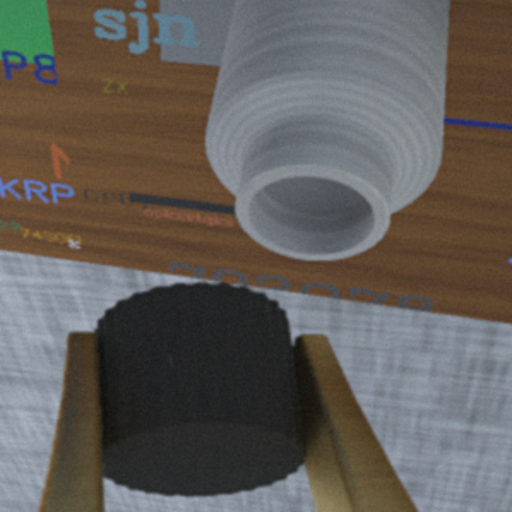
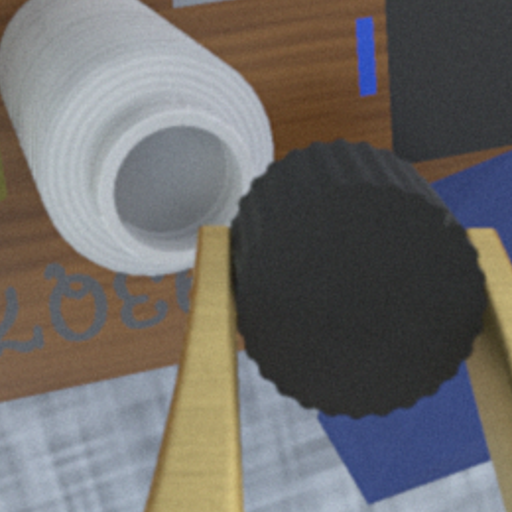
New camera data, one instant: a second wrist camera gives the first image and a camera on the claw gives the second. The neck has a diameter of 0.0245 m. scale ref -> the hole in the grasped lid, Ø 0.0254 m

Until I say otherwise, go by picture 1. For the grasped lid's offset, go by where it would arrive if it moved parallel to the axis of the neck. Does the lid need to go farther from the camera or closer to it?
Farther from the camera, by 2 mm.
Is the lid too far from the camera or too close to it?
Too close to the camera, by 2 mm.
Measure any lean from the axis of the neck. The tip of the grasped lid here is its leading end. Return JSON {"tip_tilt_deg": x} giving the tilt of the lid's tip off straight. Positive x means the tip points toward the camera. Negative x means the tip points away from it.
{"tip_tilt_deg": 3}
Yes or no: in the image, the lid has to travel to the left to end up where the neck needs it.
No
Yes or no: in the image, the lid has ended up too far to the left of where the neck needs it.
Yes
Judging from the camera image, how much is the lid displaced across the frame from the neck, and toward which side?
15 mm toward the left
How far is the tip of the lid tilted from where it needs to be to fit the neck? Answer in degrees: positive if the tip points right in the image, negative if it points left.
-14°
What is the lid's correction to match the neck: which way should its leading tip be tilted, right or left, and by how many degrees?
Right, 14 degrees
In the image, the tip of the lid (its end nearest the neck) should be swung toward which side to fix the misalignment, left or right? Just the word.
right
